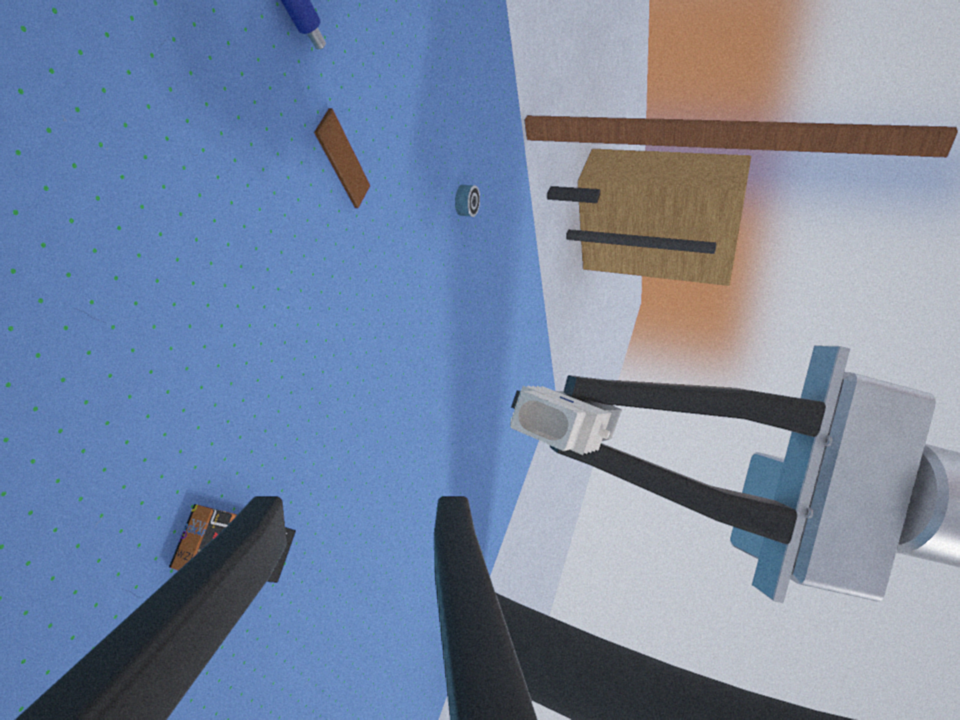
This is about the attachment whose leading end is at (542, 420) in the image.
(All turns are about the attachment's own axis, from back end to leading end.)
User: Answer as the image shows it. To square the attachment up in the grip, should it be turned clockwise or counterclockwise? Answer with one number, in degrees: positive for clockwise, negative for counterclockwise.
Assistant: -6

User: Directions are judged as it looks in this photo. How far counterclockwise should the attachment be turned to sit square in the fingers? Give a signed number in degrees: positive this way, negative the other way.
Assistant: 6

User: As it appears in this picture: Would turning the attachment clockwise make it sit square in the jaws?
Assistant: No

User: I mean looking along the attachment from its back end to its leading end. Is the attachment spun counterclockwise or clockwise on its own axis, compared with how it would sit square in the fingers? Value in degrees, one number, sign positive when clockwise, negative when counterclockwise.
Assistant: -6
